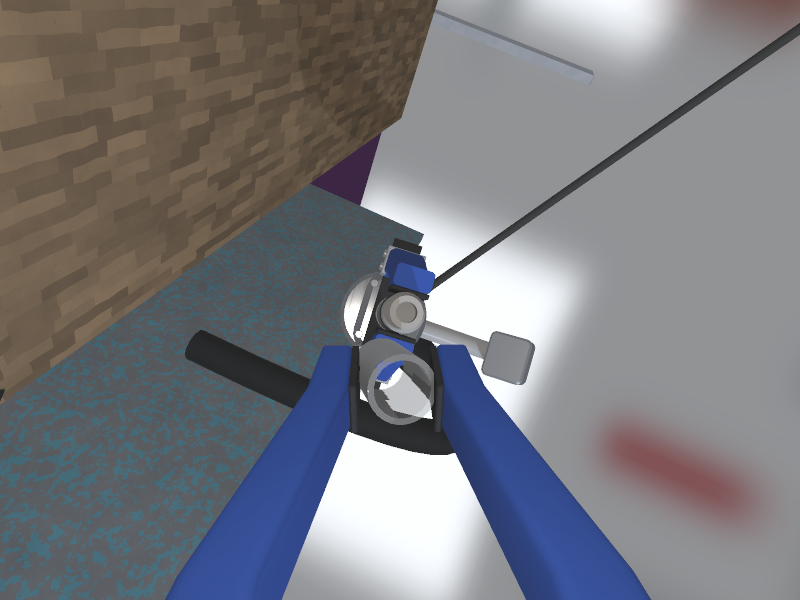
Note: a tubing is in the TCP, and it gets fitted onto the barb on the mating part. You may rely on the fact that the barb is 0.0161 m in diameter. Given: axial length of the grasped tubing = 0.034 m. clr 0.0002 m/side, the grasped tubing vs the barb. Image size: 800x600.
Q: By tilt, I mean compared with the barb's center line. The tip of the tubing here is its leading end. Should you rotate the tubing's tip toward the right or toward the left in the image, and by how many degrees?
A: Toward the right, 7.0°
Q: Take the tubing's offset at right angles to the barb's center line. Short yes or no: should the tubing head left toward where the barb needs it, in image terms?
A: No
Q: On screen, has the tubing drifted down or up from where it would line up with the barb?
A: Down
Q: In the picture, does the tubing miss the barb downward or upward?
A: It misses downward in the picture.
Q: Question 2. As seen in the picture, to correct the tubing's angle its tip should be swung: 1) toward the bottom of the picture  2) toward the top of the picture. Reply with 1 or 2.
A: 1
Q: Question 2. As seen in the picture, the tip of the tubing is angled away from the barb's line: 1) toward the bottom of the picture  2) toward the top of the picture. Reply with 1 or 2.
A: 2
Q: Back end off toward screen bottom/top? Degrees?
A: Toward screen bottom, 5.4°
